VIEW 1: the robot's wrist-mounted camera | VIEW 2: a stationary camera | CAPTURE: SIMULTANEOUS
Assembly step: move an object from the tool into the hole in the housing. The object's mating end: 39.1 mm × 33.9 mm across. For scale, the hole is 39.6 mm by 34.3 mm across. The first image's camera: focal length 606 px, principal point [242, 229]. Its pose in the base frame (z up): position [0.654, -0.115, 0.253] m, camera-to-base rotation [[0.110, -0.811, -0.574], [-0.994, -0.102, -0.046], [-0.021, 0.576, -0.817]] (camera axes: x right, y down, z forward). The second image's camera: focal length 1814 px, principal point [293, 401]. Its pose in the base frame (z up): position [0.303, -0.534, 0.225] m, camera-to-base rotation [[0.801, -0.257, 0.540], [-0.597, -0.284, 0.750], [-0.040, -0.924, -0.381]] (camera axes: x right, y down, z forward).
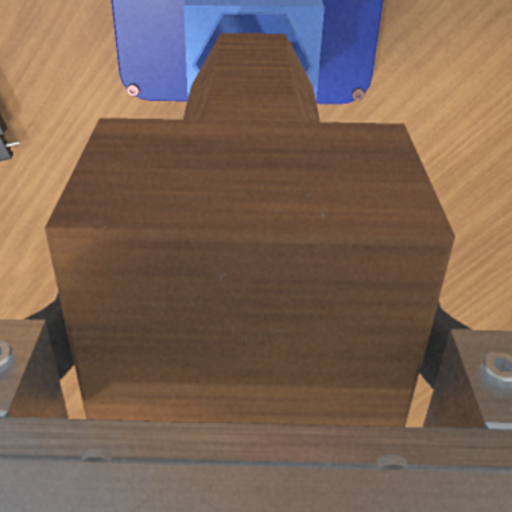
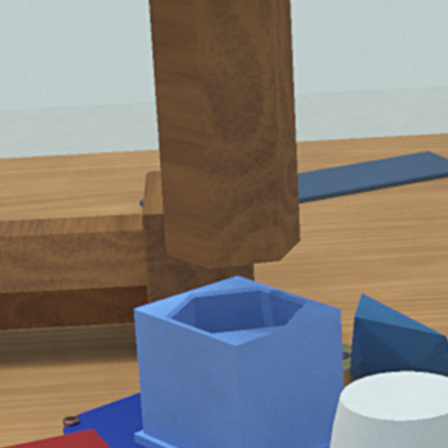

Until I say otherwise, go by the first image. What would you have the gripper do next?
It's lined up and straight, so slide it straight in.
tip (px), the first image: [252, 86]
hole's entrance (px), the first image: [252, 66]
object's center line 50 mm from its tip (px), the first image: [250, 163]
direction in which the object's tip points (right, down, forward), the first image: [0.02, -0.58, 0.82]
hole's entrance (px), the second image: [236, 309]
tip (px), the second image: [233, 247]
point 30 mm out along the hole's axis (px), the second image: [231, 209]
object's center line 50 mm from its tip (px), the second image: [224, 74]
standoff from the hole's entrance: 1.86 cm
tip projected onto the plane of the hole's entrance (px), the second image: [237, 308]
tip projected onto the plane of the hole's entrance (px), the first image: [252, 65]
